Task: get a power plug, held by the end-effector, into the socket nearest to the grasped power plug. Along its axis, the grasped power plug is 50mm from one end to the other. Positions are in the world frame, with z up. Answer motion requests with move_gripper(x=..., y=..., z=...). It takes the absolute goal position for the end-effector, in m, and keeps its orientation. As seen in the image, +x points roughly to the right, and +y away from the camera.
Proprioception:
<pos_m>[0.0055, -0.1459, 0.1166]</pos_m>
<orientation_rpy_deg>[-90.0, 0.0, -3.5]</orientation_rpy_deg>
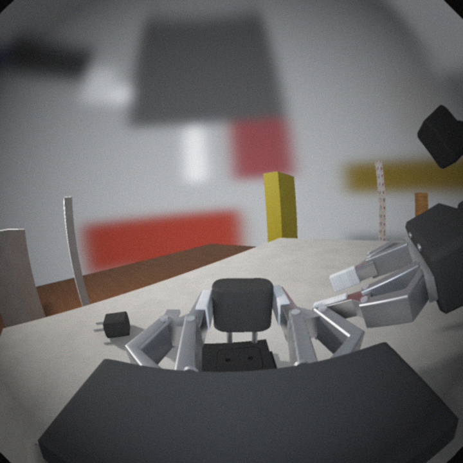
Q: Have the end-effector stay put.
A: move_gripper(x=0.0055, y=-0.1459, z=0.1166)
